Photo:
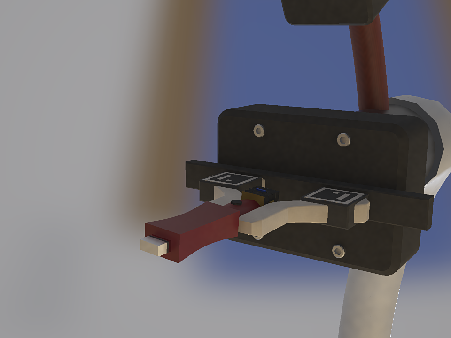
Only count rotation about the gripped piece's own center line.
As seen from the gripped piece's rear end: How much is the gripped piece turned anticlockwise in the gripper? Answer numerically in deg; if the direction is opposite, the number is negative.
4.3
